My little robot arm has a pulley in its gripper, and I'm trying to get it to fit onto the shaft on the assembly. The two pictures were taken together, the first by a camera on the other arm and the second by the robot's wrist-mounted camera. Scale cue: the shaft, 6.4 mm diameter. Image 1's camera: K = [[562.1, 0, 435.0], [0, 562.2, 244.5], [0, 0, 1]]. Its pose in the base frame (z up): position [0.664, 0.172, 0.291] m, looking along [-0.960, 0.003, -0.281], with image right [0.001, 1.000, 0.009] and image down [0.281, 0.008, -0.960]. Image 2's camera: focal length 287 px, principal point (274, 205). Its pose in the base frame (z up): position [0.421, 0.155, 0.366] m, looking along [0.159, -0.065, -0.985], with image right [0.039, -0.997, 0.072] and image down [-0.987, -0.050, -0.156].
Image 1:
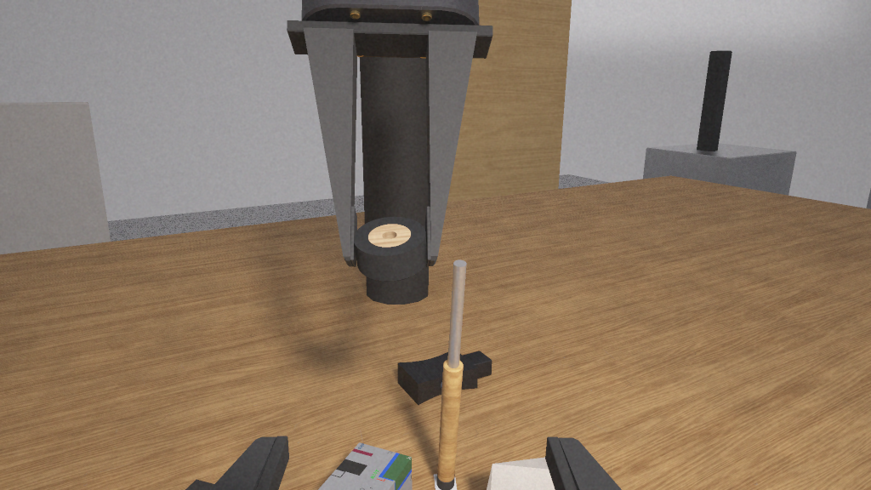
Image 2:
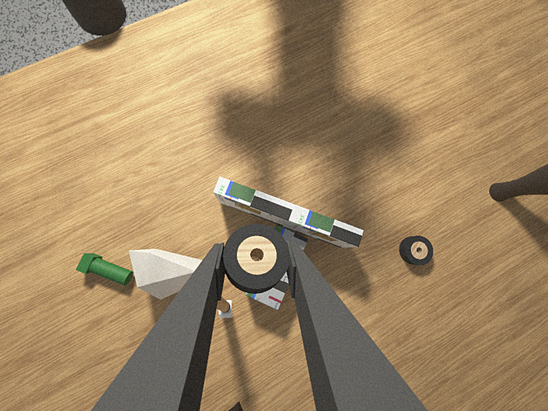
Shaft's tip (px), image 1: (460, 263)
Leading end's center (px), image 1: (392, 261)
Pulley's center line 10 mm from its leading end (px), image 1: (390, 243)
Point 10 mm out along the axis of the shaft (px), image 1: (461, 245)
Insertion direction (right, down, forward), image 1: [-0.03, 0.86, 0.51]
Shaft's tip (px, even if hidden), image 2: (193, 284)
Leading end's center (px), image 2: (254, 262)
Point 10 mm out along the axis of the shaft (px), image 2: (189, 281)
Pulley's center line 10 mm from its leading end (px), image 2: (256, 257)
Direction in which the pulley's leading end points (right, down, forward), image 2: [-0.14, 0.44, 0.89]
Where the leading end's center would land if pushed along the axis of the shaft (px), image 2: (254, 265)
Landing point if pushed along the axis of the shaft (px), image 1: (392, 274)
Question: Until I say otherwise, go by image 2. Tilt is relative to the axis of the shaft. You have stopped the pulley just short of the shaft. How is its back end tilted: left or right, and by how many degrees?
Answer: Right, 5°
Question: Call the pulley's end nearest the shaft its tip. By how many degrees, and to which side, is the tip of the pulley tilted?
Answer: 5° to the left
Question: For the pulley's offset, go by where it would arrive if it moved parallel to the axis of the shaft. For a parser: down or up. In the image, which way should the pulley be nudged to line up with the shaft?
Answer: down
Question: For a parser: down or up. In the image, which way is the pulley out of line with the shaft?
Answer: up
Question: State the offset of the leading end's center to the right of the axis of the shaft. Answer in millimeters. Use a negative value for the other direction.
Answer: 33
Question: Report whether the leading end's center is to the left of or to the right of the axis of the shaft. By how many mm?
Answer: Right, 33 mm
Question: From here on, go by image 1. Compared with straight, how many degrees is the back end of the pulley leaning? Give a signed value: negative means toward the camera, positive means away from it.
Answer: -3°
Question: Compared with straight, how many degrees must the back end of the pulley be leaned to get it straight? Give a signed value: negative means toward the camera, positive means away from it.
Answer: +3°
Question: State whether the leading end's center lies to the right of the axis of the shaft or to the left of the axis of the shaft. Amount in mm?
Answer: Left, 32 mm
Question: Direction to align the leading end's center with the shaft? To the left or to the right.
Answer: Right
